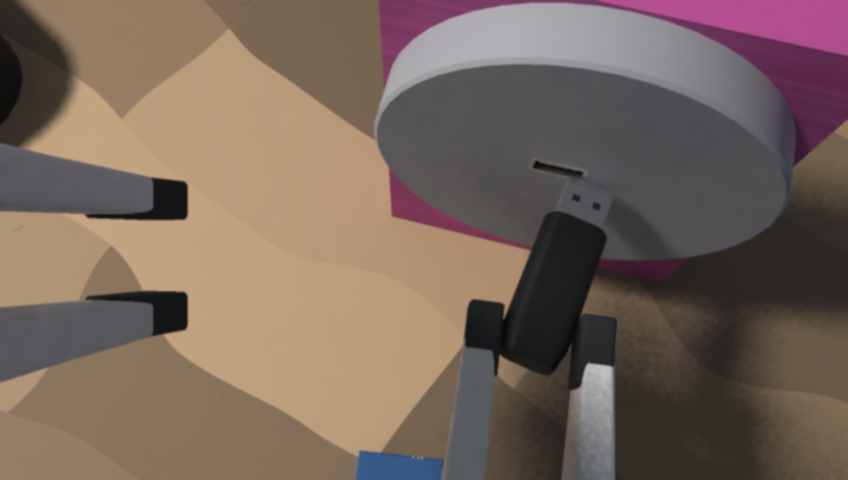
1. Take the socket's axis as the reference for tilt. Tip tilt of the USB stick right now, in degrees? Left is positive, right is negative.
-8°

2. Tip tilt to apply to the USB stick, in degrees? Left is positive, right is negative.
+8°

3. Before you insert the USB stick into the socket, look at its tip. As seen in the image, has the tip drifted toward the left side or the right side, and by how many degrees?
The right side, 8 degrees

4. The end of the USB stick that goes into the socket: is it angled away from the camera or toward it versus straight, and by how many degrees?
Away from the camera, 7°

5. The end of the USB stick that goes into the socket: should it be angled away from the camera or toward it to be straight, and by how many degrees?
Toward the camera, 7°

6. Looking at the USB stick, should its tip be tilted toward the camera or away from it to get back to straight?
toward

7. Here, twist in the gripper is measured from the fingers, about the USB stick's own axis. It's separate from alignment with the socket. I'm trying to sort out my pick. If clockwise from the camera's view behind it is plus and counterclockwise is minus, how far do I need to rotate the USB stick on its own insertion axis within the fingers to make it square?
-4°

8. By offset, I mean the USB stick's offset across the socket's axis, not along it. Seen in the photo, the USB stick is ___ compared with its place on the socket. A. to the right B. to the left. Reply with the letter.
A

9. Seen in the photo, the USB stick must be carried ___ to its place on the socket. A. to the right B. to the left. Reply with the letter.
B

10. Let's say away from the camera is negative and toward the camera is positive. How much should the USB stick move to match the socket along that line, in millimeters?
+4.2 mm

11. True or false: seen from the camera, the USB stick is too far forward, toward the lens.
False

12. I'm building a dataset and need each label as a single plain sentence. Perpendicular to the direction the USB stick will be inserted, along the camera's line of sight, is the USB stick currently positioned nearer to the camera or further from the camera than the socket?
It is positioned further from the camera.
